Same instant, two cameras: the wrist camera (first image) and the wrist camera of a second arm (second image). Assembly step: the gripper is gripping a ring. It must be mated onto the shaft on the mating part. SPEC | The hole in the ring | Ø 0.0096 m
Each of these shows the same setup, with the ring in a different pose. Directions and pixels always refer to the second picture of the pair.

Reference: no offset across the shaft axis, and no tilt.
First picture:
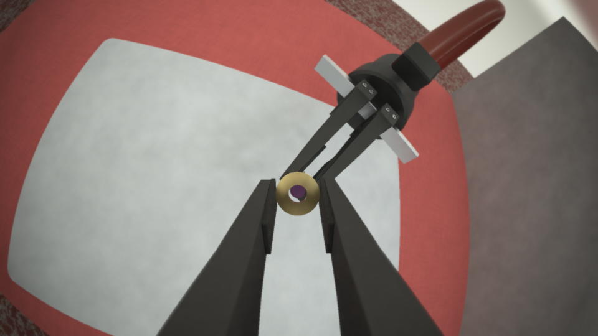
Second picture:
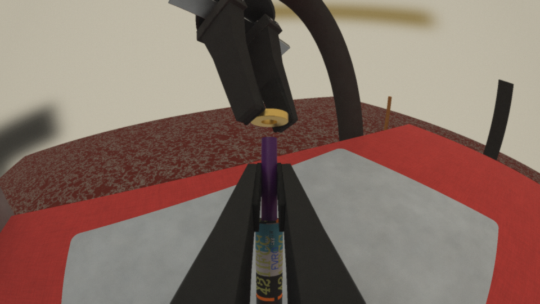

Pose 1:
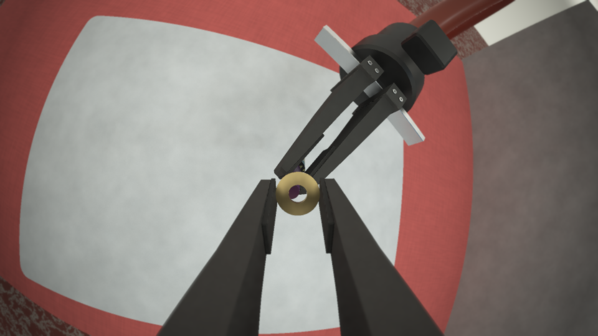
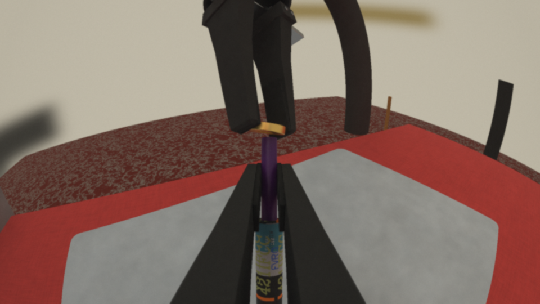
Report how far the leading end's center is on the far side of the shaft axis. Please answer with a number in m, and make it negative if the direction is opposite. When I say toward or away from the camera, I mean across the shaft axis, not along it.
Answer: -0.0028
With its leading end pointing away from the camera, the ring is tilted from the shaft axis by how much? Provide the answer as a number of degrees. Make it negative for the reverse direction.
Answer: 9

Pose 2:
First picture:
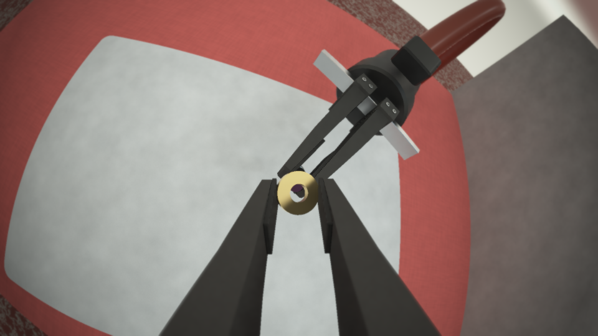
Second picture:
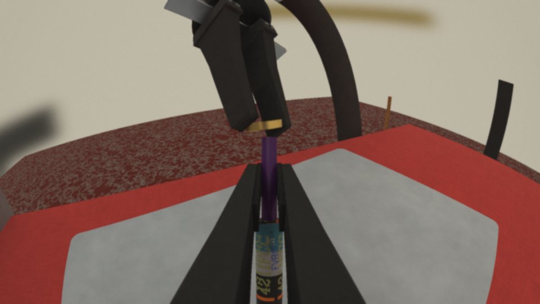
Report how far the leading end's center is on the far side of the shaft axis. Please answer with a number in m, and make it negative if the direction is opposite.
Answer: 0.0025
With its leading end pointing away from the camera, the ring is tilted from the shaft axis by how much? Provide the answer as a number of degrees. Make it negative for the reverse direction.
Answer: 18

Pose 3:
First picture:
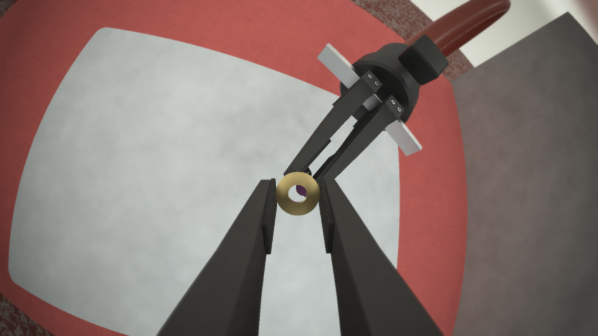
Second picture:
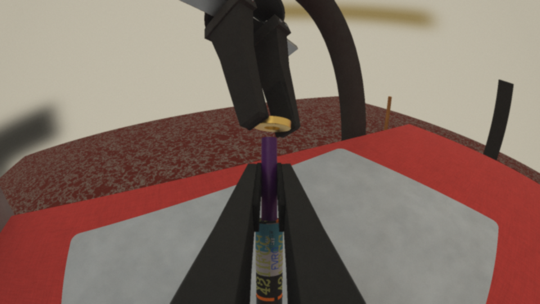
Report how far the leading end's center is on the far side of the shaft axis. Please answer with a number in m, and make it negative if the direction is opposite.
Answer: 0.0033
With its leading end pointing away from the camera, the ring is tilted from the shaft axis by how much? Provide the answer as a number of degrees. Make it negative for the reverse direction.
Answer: 2

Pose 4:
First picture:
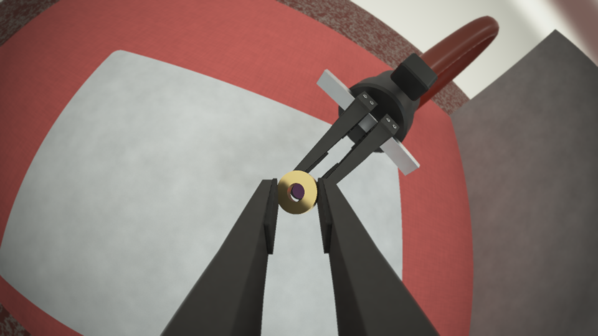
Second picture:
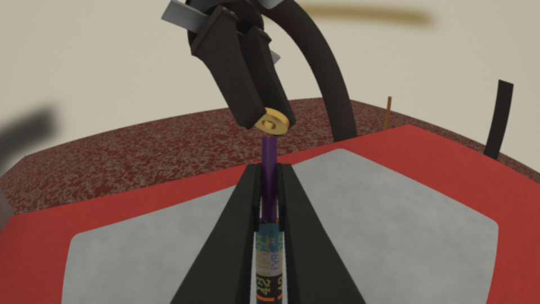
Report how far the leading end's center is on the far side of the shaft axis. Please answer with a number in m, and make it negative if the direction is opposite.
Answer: 0.0014
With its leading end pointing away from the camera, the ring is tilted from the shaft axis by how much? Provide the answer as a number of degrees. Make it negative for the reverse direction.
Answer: -13

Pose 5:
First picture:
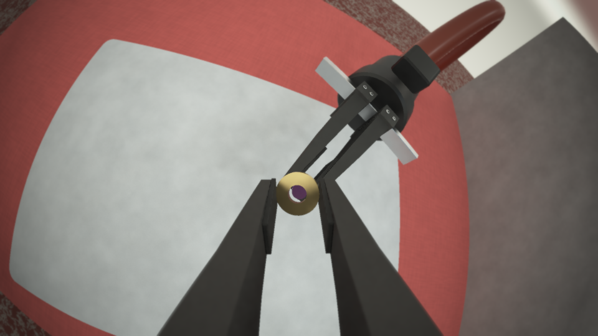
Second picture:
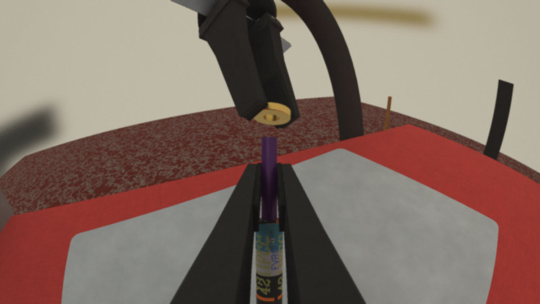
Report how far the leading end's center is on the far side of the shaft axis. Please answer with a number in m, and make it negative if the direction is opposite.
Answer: -0.0003
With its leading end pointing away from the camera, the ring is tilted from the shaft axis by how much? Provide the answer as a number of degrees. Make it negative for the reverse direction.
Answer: -6
